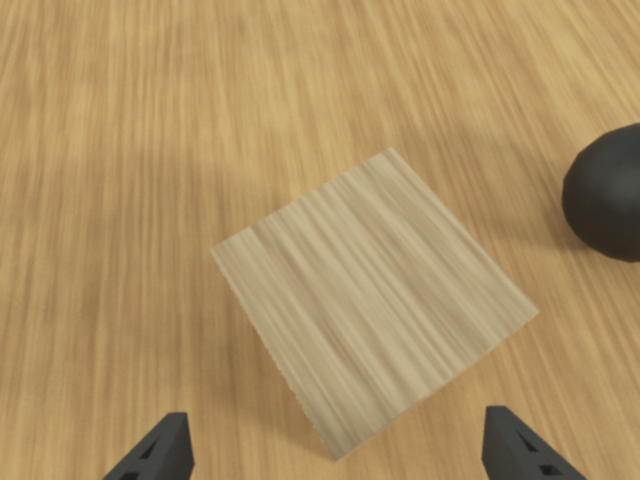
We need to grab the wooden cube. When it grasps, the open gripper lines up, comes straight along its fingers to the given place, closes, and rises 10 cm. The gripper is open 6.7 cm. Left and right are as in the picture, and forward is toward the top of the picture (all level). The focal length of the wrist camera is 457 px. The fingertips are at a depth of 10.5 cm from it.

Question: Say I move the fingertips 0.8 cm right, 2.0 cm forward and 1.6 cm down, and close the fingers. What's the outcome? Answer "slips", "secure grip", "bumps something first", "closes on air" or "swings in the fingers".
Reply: bumps something first
